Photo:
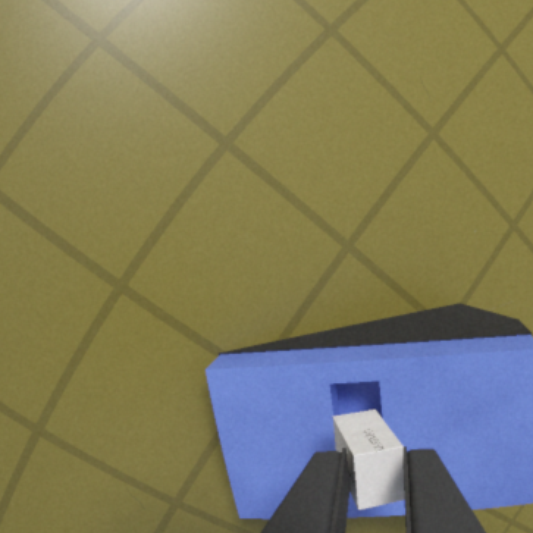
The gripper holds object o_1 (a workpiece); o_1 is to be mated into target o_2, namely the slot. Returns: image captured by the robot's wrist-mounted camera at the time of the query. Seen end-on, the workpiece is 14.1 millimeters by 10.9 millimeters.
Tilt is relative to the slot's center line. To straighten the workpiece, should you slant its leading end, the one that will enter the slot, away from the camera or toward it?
toward
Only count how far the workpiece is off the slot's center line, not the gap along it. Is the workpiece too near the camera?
No
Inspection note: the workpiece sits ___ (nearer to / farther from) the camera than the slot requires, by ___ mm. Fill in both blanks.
Farther from, 1.2 mm
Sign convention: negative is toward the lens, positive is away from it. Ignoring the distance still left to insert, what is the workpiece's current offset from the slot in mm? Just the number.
1.2
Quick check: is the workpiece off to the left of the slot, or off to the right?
It's off to the right.
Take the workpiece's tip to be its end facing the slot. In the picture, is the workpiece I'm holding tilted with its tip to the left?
Yes
